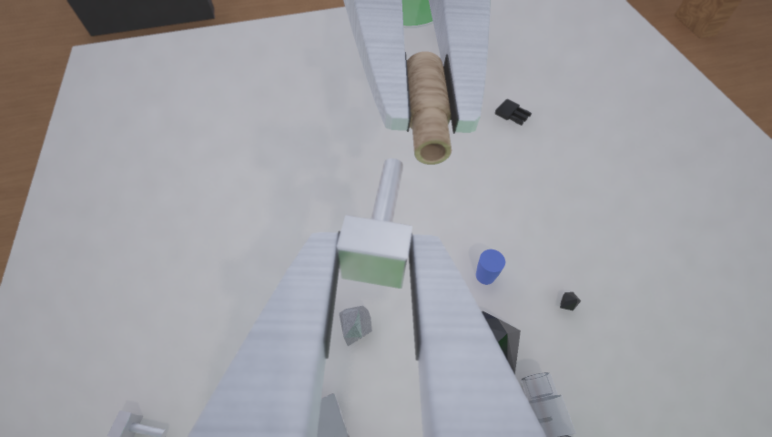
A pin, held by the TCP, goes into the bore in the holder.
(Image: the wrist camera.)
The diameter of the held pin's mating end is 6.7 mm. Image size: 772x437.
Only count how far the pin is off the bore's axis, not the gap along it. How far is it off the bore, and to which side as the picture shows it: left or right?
13.5 mm to the left
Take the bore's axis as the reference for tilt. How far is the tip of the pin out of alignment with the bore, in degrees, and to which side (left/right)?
11 degrees, right
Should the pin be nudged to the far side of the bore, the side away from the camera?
Yes
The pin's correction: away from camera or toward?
Away from the camera.
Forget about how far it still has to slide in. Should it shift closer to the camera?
No
